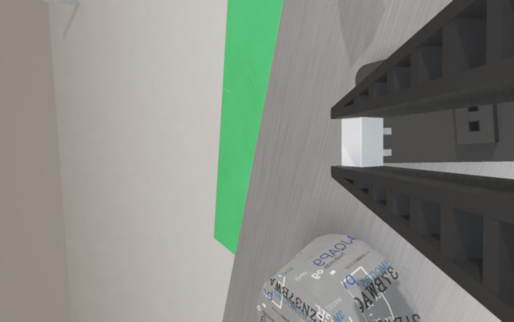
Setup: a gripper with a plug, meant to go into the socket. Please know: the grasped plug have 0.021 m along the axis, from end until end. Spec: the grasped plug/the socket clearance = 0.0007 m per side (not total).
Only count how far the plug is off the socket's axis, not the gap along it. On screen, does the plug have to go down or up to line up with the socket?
Up

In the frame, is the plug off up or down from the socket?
down

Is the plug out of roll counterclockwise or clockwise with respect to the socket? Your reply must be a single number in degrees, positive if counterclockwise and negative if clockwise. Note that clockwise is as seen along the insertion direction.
-2

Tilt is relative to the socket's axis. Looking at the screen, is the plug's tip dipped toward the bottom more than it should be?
Yes

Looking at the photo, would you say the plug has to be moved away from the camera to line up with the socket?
No

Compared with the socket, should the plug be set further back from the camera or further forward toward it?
Further forward
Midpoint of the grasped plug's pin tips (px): (388, 141)
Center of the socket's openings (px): (472, 116)
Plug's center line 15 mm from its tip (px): (362, 142)
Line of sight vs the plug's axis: 36°
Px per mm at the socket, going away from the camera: 2.7
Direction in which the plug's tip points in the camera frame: [0.82, -0.04, 0.57]
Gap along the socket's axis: 34 mm
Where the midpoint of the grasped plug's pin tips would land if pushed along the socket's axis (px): (432, 134)
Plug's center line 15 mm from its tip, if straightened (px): (364, 145)
